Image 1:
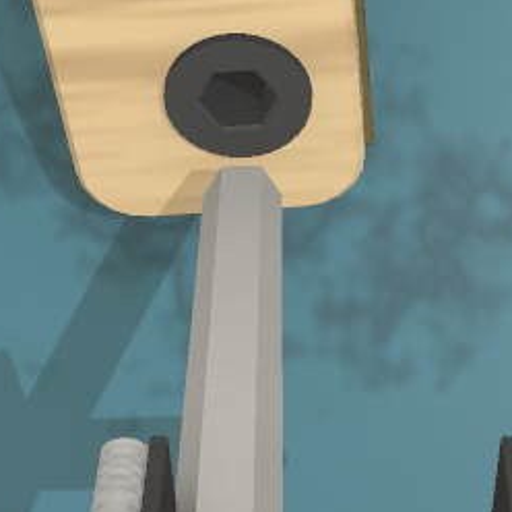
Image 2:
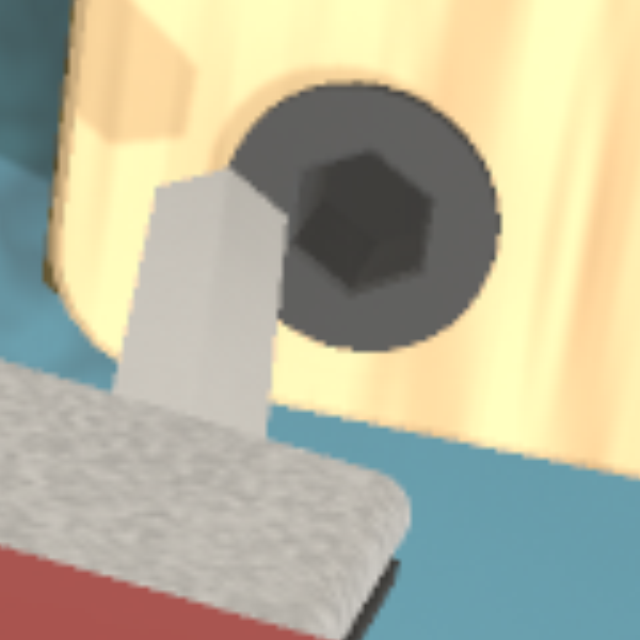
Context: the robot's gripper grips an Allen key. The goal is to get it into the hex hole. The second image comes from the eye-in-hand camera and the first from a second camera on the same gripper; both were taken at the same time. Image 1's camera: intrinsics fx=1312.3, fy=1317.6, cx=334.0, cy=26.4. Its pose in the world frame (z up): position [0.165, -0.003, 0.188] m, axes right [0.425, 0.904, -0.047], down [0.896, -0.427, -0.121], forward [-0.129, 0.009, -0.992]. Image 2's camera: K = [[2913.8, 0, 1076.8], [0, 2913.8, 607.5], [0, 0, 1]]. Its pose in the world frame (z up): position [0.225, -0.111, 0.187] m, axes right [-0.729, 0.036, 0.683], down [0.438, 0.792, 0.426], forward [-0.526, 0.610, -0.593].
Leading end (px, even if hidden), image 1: (242, 192)
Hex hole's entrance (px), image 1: (237, 101)
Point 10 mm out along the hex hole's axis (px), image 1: (233, 155)
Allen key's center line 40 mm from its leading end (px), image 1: (232, 427)
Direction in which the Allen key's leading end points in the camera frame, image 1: [-0.04, -0.42, 0.91]
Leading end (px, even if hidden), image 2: (215, 232)
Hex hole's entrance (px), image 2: (359, 222)
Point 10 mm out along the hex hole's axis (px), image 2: (330, 265)
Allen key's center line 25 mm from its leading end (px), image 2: (190, 391)
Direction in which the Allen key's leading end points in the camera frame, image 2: [-0.20, -0.46, 0.86]
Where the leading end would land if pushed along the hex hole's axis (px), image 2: (243, 198)
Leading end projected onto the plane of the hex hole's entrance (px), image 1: (245, 148)

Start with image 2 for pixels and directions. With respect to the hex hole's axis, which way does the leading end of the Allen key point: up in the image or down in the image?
Up

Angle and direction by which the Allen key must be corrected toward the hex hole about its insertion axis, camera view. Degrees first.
5° counterclockwise

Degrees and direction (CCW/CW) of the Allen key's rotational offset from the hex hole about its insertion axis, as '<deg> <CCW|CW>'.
5 CW

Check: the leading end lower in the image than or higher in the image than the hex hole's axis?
Higher
